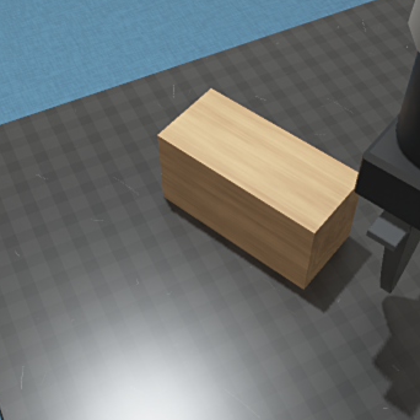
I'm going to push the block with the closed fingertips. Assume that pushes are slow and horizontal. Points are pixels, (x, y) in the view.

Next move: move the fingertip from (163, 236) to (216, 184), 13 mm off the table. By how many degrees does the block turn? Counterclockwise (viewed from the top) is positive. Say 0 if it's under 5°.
-29
